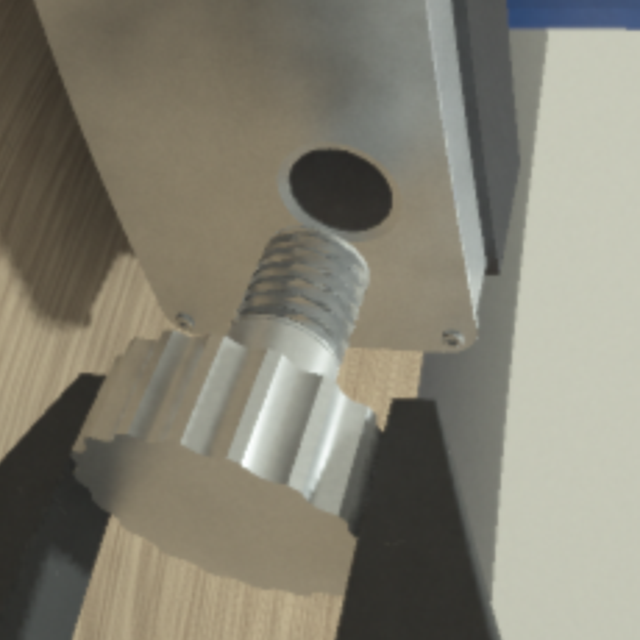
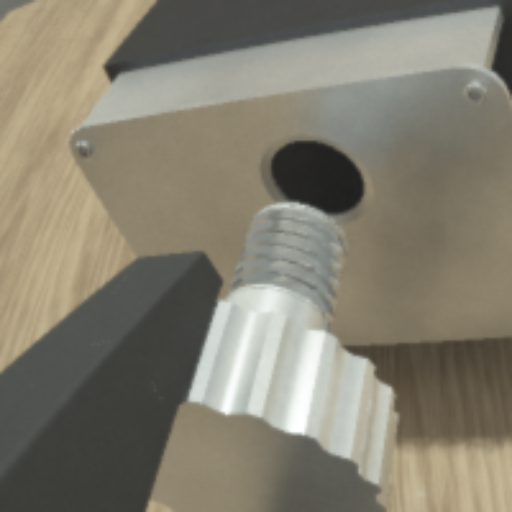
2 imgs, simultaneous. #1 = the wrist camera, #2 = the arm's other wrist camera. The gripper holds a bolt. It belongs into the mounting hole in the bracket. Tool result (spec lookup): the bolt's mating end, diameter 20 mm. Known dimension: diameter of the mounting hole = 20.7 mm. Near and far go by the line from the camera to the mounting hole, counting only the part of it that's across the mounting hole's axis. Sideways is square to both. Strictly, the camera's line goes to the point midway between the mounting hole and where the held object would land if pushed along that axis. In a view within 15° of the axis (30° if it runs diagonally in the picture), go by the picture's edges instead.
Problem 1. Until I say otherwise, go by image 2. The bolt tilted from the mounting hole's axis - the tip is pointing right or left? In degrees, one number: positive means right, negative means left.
-4

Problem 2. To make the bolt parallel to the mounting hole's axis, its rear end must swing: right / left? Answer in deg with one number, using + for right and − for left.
-4

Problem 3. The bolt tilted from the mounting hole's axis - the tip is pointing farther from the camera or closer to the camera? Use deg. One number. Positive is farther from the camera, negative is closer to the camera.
-1

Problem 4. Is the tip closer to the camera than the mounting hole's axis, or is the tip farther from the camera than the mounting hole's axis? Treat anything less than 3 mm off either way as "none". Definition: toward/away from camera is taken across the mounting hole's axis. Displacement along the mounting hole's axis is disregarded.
none
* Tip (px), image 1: [318, 262]
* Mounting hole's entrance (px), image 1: [338, 194]
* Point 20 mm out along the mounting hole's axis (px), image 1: [309, 270]
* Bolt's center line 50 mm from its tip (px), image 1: [225, 513]
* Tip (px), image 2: [300, 236]
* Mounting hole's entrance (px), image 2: [315, 182]
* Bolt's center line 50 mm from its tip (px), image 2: [239, 470]
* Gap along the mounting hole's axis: 16.3 mm
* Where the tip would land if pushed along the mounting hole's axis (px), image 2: [322, 180]
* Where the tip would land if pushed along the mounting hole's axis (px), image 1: [341, 201]

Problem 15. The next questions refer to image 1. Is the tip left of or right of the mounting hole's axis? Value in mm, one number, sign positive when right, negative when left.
+0.9

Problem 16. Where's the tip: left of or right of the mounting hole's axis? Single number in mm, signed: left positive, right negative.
-0.9
